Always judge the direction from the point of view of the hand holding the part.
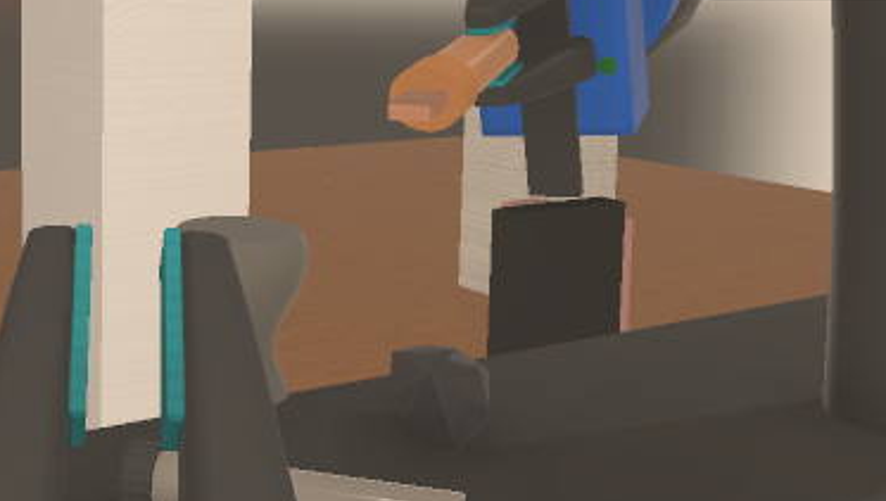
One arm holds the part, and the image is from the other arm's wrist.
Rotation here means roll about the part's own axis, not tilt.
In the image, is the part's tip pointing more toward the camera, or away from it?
toward
